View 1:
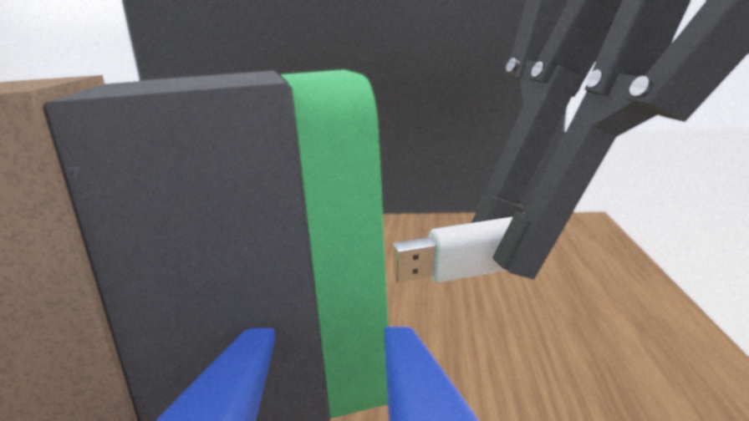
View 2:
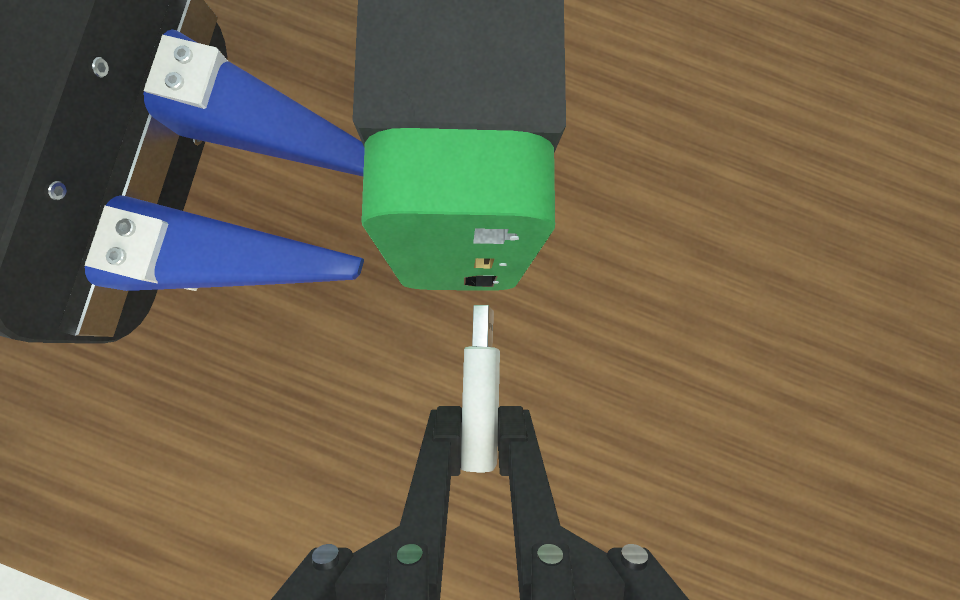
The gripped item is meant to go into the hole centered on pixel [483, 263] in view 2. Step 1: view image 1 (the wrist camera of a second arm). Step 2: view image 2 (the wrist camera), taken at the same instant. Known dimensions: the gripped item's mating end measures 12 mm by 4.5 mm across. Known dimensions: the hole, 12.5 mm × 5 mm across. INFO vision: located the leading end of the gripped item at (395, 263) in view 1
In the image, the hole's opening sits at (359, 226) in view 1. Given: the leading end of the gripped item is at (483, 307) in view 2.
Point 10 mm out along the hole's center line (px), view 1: (393, 220)
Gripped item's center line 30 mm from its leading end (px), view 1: (486, 247)
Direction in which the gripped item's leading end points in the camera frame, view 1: [-0.97, 0.14, -0.21]
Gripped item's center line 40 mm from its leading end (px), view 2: (479, 447)
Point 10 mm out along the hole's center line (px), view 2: (483, 300)
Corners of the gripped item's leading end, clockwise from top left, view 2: (473, 304), (488, 304), (493, 310), (479, 309)
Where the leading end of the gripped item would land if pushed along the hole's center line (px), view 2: (484, 273)
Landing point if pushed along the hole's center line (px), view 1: (362, 268)
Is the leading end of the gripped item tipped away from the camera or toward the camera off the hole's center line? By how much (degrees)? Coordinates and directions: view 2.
0°
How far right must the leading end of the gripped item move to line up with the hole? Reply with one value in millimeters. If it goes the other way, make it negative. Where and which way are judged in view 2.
-0.1
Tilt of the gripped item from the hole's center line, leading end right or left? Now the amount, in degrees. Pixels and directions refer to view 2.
Right, 1°
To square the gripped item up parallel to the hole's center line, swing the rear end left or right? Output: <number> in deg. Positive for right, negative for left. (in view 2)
+1
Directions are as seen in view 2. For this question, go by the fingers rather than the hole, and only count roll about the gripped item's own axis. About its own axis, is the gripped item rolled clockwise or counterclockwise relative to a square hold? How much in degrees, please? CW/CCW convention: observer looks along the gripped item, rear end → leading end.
Counterclockwise, 8°
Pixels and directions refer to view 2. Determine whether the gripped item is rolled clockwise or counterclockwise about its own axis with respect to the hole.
Counterclockwise
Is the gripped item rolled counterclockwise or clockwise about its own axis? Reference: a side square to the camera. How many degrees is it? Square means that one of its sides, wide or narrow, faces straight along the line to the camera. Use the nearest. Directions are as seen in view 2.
Counterclockwise, 8°
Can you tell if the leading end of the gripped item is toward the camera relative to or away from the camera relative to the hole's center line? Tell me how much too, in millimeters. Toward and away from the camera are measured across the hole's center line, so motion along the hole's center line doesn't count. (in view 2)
Away, 14.1 mm
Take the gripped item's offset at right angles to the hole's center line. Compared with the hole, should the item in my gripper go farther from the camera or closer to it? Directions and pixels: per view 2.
It should go closer to the camera.
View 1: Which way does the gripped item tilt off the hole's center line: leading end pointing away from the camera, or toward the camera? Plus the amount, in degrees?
Away, 1°
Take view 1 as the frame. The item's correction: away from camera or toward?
Toward the camera.
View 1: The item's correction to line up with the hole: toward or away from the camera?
Toward
